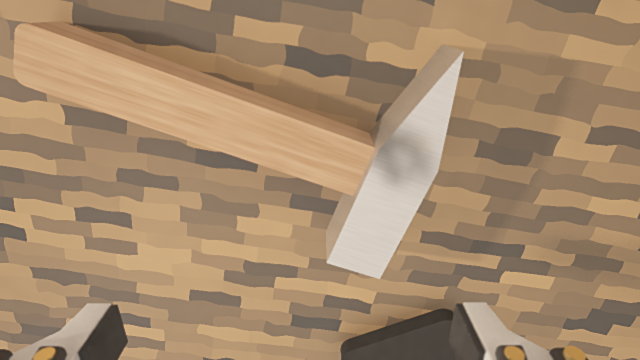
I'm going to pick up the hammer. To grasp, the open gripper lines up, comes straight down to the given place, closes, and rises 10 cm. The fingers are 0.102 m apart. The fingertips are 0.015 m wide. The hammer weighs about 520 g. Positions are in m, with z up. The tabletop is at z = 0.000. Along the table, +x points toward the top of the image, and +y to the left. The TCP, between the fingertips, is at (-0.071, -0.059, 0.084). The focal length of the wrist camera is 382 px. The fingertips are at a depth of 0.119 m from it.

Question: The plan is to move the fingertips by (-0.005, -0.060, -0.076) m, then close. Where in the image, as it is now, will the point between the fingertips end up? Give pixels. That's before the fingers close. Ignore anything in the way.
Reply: (420, 214)

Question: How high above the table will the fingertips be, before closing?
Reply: 0.008 m

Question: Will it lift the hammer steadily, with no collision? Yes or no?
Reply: Yes
